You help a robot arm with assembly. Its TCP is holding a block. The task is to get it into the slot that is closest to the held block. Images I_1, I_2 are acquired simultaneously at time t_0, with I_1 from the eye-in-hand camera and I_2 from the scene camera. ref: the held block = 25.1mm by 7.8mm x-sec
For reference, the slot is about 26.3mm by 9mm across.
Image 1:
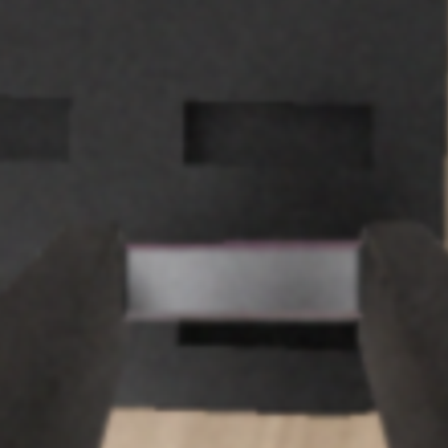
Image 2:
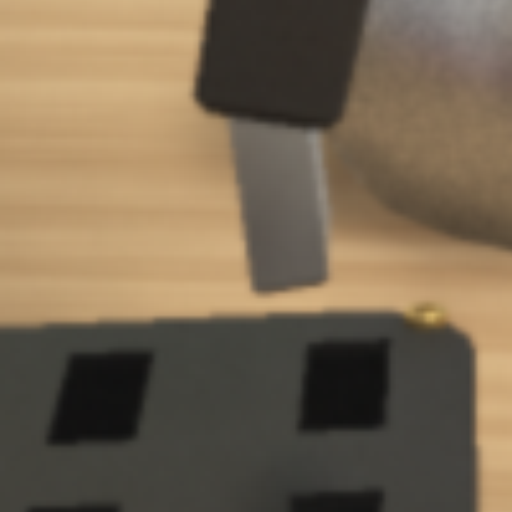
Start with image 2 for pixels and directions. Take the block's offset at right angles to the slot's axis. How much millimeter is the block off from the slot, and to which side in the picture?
5.1 mm to the left

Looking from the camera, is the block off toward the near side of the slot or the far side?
Near side

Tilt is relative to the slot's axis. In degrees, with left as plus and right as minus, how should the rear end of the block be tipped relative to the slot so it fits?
-6°

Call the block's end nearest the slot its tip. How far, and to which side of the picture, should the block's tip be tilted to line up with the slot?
6° to the left
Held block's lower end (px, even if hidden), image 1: (252, 288)
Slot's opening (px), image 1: (272, 316)
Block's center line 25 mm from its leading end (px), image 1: (243, 281)
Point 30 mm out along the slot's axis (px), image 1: (259, 343)
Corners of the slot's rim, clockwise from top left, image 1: (179, 280), (369, 286), (367, 352), (177, 345)
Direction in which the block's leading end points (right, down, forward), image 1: [0.04, 0.13, 0.99]
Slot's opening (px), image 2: (345, 384)
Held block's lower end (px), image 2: (292, 255)
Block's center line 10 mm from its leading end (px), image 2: (279, 163)
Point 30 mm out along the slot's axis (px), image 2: (339, 111)
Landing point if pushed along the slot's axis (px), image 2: (296, 393)
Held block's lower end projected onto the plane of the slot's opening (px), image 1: (259, 279)
